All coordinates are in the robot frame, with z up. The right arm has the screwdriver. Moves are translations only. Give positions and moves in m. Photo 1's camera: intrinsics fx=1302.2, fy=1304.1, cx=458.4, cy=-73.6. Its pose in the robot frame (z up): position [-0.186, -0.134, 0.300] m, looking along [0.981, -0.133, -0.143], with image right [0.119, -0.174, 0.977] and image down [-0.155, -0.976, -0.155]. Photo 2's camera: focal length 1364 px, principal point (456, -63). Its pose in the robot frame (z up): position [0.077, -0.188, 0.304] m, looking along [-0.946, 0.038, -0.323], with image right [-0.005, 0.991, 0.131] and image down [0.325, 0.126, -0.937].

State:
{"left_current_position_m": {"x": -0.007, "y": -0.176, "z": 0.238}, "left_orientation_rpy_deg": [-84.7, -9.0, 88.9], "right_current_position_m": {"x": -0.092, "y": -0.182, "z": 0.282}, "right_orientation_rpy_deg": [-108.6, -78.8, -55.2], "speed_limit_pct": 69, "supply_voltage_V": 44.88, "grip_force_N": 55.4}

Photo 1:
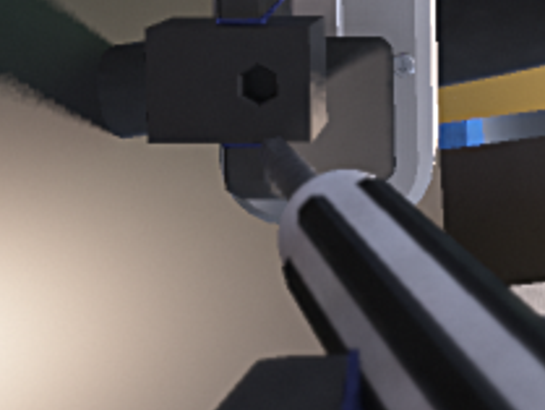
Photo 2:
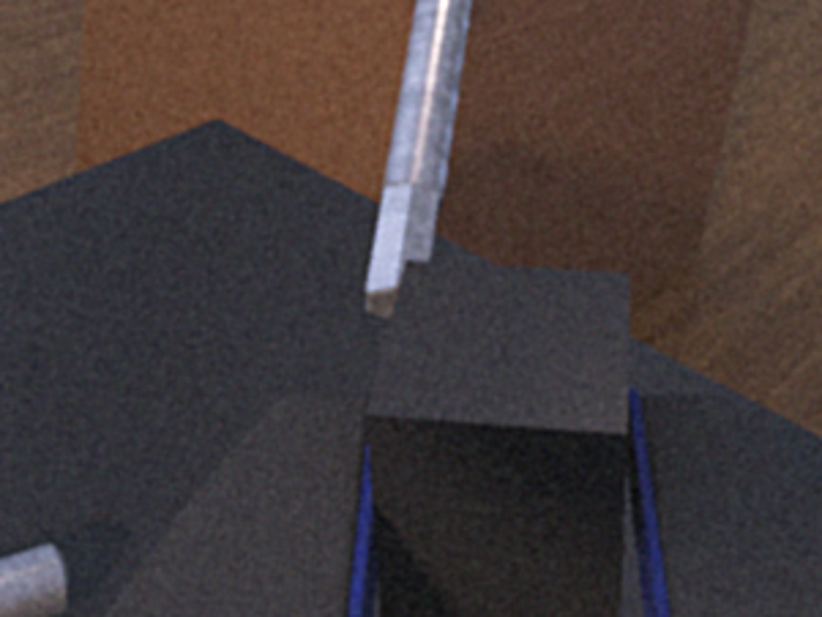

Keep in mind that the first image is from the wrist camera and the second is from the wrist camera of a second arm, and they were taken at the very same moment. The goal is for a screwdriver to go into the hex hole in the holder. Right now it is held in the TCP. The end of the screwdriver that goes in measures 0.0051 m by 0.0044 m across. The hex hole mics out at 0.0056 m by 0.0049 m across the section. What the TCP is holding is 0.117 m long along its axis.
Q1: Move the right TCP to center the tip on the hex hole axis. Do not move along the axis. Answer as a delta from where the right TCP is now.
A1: {"x": 0.001, "y": 0.010, "z": -0.001}
